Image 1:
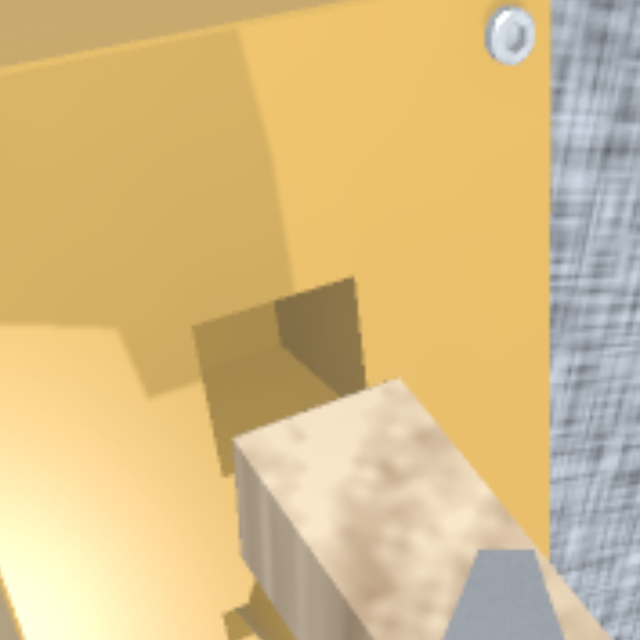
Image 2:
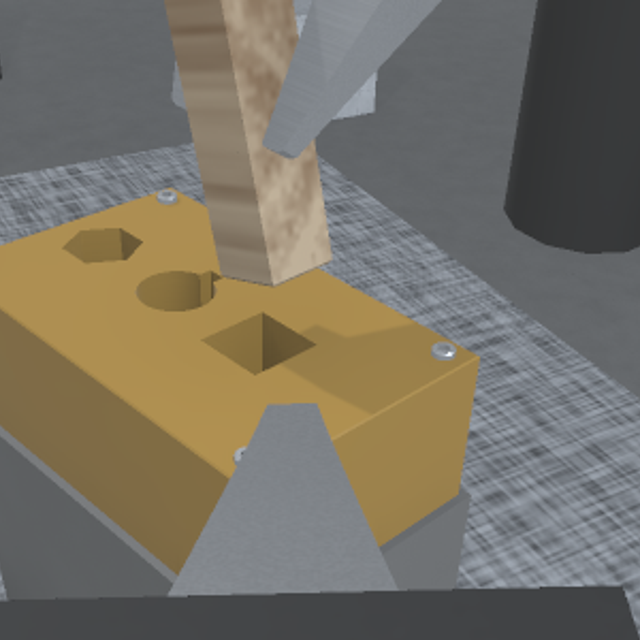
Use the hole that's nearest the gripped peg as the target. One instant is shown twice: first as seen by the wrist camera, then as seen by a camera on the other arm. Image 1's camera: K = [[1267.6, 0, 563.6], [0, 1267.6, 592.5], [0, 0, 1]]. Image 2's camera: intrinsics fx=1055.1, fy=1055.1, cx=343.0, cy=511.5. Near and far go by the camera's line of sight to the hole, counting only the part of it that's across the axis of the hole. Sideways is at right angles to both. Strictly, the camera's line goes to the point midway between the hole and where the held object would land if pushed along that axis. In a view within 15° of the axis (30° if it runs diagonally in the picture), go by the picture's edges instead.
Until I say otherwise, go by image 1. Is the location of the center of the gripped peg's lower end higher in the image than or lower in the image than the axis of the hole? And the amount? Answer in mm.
4.2 mm lower
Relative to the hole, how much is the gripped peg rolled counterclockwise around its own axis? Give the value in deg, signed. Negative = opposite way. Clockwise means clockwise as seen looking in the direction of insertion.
1
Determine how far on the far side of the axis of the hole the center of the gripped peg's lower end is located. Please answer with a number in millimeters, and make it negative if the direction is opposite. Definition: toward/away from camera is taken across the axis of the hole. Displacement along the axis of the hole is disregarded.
-2.7
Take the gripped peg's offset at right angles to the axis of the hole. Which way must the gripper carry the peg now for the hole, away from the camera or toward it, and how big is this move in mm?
Away from the camera, 2.7 mm.
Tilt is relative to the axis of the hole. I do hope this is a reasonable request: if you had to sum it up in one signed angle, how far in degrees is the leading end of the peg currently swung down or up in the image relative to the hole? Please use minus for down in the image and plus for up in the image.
+8°
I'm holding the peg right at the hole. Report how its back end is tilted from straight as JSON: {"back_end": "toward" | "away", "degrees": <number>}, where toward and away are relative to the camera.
{"back_end": "away", "degrees": 13}
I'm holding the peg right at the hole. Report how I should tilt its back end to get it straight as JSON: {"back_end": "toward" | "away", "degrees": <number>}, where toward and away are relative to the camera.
{"back_end": "toward", "degrees": 13}
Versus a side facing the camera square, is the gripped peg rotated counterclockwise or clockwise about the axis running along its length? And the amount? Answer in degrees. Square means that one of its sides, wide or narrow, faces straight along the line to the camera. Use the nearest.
23° clockwise
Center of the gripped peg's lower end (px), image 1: (314, 463)
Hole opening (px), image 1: (287, 378)
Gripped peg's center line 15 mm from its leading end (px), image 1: (400, 580)
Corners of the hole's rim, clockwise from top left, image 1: (191, 326), (354, 275), (370, 423), (222, 478)
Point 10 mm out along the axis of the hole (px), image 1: (336, 422)
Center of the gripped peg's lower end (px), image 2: (277, 270)
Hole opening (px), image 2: (258, 342)
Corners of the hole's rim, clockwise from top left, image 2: (200, 339), (262, 312), (317, 345), (255, 375)
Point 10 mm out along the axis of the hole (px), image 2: (258, 300)
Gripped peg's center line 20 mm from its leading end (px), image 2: (259, 169)
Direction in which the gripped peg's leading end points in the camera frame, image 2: [0.14, 0.85, 0.50]
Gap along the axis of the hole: 14.8 mm
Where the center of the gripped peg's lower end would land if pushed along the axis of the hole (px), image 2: (276, 334)
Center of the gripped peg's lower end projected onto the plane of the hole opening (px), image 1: (241, 393)
